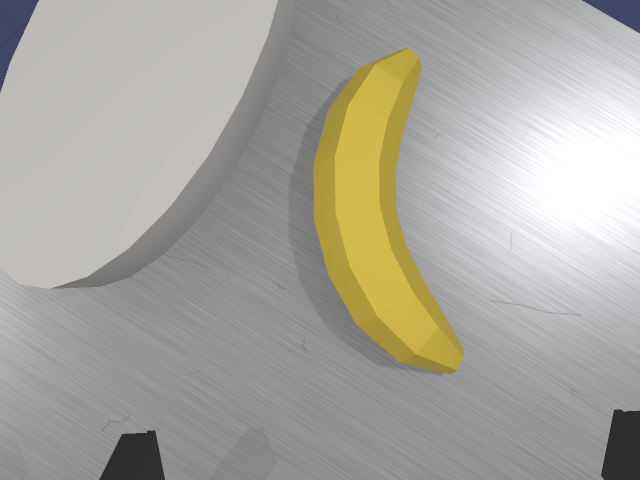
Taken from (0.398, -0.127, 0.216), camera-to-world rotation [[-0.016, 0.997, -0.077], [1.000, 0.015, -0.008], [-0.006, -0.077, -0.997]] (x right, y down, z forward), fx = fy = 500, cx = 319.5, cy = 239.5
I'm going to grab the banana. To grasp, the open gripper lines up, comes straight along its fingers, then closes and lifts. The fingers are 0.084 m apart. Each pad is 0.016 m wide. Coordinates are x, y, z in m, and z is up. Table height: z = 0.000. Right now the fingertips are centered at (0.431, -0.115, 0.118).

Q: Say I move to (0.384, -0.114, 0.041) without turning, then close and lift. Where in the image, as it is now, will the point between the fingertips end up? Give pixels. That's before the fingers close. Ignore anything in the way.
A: (360, 238)

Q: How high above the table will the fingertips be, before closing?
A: 0.041 m

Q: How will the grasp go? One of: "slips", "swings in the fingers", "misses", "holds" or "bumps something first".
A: misses

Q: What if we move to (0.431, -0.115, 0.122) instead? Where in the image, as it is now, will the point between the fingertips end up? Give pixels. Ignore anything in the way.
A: (386, 459)

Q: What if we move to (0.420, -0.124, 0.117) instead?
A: (335, 393)

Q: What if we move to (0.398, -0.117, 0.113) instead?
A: (371, 277)

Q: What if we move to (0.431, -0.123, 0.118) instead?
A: (339, 451)

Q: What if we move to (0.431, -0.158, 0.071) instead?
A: (211, 391)

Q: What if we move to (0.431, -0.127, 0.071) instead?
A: (320, 393)
